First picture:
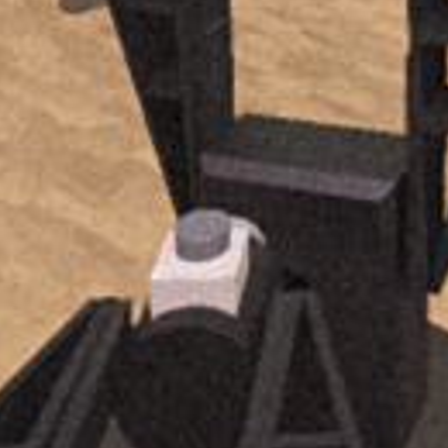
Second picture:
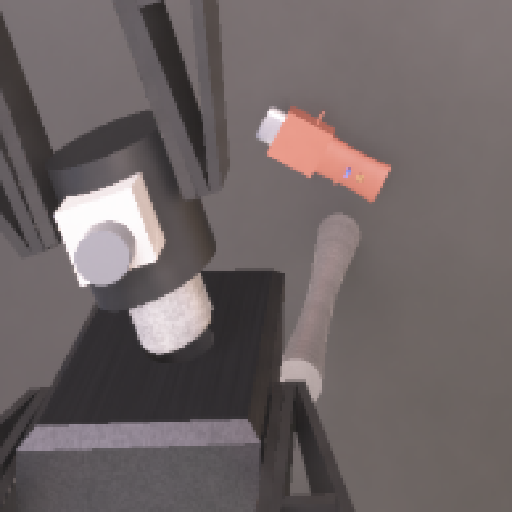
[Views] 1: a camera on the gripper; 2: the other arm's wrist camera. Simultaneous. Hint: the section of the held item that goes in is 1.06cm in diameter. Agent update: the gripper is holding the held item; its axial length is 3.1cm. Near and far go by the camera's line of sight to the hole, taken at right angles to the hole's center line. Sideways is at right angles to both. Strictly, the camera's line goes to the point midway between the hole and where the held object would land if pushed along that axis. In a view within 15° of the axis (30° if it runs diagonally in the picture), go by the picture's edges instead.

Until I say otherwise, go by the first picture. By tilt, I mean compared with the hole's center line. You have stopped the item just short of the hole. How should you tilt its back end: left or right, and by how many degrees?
Left, 15°
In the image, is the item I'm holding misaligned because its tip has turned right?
No
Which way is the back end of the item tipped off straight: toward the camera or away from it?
The back end is tipped toward the camera.
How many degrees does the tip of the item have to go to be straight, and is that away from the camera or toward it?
12°, toward the camera
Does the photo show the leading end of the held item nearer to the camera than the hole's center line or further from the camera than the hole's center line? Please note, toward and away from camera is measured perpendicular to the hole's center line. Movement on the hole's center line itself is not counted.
Nearer
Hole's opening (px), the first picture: (283, 301)
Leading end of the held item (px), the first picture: (231, 248)
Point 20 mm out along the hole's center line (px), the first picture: (219, 390)
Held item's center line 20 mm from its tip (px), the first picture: (205, 339)
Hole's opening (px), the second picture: (179, 342)
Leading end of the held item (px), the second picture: (179, 330)
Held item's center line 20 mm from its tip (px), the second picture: (133, 205)
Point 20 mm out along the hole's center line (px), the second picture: (179, 222)
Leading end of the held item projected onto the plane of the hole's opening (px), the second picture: (179, 401)
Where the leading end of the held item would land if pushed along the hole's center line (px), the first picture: (265, 209)
